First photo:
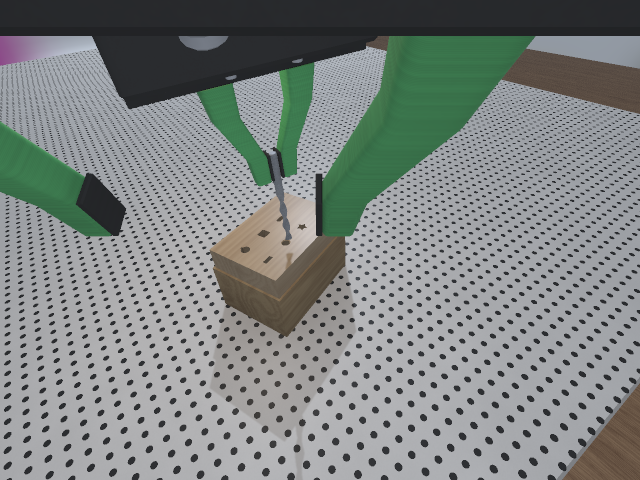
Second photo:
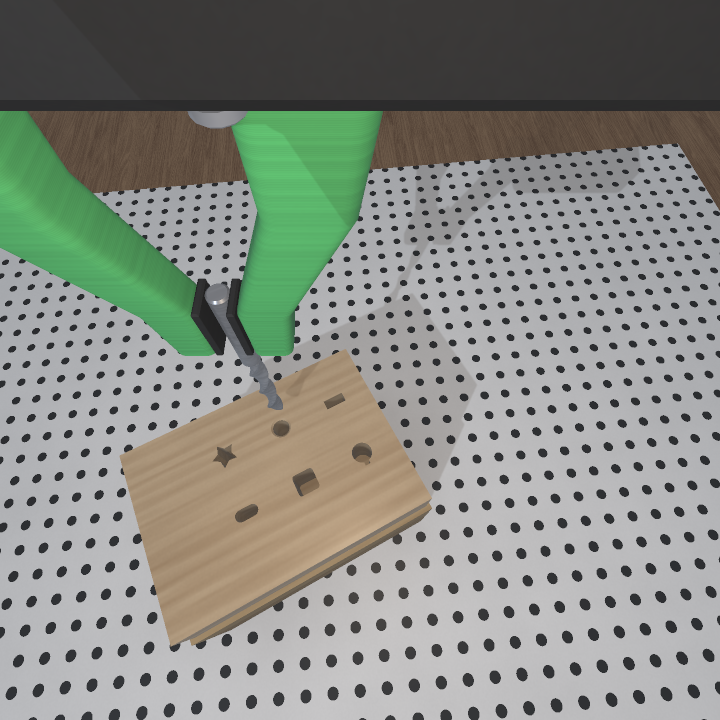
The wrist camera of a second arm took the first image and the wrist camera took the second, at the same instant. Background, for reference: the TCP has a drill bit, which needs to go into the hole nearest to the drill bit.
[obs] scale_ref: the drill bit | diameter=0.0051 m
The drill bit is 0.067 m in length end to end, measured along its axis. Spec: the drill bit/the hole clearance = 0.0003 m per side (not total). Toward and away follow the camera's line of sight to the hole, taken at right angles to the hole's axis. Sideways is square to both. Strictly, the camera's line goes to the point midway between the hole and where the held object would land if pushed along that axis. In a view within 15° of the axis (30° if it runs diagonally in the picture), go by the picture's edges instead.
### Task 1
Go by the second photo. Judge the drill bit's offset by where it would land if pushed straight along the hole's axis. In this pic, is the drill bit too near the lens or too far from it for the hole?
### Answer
Too far
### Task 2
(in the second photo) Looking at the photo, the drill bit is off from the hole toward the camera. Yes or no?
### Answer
No
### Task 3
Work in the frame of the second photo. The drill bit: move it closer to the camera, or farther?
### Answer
Closer
